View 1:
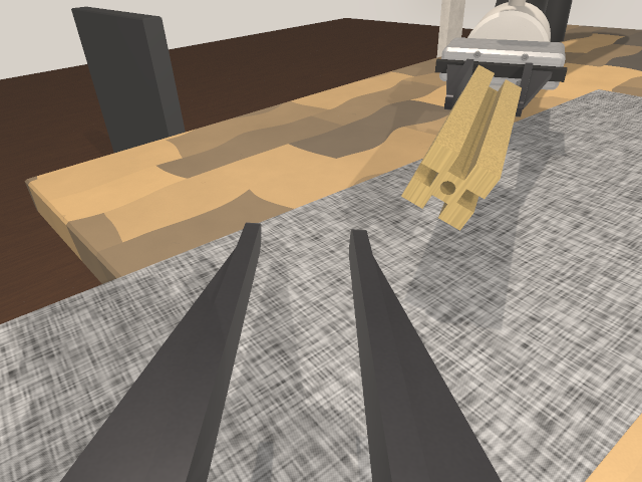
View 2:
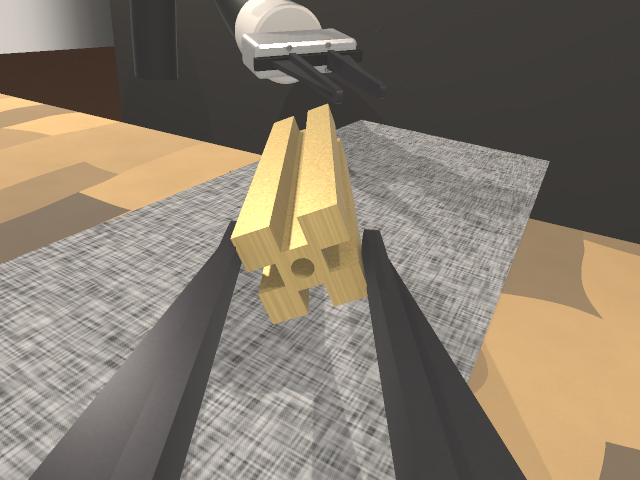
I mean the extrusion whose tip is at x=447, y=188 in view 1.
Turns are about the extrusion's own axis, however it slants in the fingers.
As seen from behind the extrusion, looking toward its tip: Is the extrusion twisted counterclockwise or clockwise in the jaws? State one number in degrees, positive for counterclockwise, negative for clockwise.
24
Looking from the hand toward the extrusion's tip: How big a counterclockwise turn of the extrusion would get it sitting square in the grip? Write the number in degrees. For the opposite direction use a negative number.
-24
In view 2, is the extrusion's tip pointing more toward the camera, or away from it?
Away
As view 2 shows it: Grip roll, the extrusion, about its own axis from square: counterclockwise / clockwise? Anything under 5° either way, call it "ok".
Counterclockwise
